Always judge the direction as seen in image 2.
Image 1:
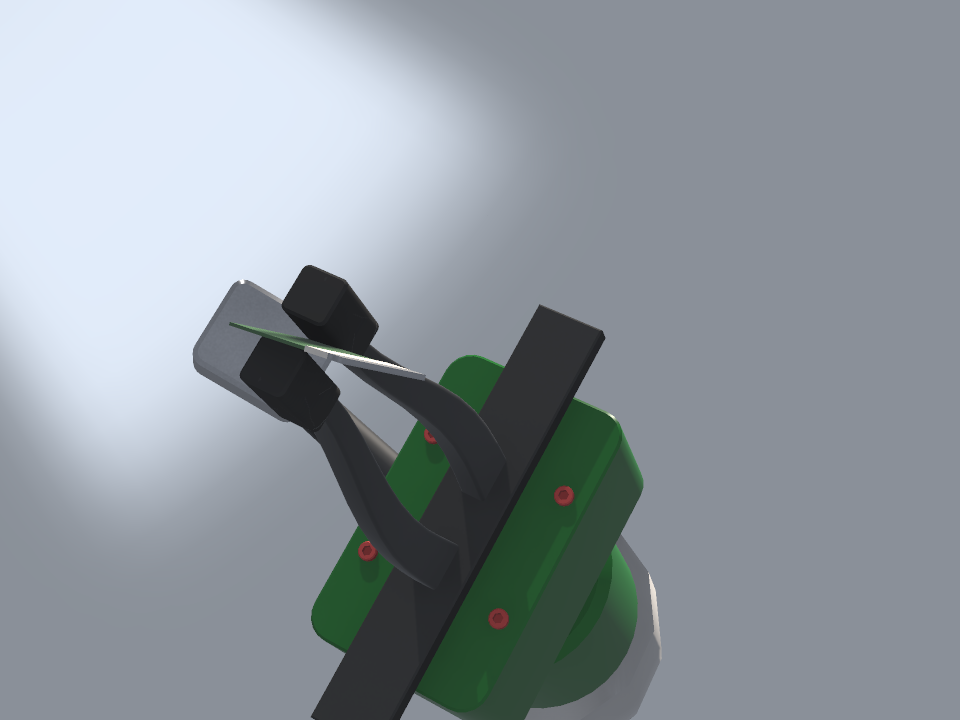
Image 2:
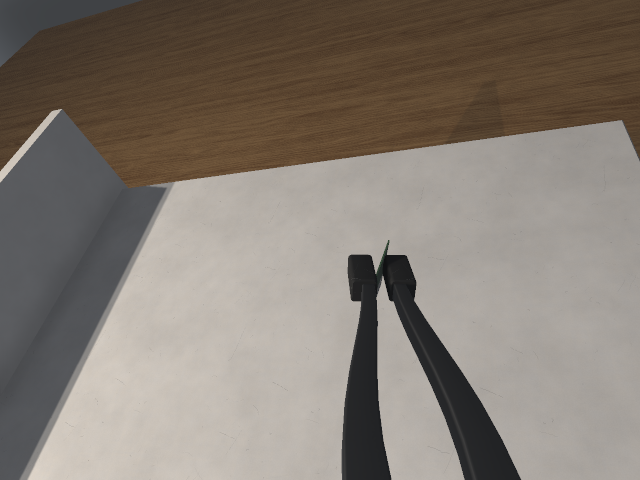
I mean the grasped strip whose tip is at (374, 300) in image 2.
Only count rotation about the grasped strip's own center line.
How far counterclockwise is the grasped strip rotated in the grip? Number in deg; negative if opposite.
-21
